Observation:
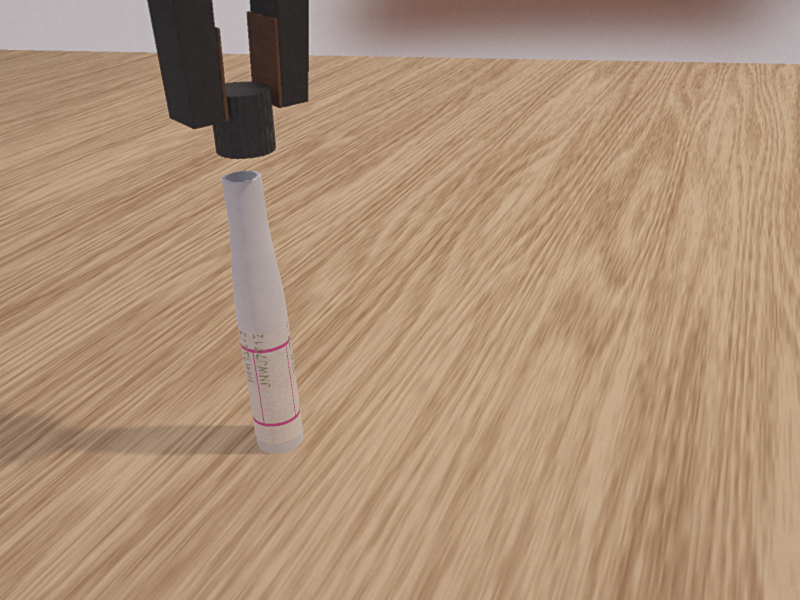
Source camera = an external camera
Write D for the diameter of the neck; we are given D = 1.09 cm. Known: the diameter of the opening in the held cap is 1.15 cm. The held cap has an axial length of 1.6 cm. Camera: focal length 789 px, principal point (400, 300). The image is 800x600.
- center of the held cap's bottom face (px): (246, 149)
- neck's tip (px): (241, 176)
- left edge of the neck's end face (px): (221, 178)
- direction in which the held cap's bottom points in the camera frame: [0.02, 0.88, 0.48]
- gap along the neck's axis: 8.4 mm
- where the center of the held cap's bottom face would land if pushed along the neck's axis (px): (250, 179)
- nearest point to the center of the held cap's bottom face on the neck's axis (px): (236, 146)
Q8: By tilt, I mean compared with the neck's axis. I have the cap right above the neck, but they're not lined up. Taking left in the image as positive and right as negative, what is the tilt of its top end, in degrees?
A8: -2°
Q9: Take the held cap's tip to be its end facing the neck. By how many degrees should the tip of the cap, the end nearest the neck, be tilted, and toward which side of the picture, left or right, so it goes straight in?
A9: 2° to the right
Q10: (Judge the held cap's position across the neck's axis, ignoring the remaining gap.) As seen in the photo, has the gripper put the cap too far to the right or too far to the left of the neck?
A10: It has put it too far to the right.
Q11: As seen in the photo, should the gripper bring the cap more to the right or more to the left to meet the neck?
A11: It should bring it more to the left.
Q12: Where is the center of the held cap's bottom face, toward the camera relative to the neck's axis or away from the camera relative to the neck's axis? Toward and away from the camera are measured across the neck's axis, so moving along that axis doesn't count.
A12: toward
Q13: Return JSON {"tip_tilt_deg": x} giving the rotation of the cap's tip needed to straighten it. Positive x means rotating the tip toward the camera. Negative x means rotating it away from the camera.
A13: {"tip_tilt_deg": 3}
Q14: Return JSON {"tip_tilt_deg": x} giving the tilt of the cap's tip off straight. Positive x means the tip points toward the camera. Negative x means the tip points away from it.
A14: {"tip_tilt_deg": -3}
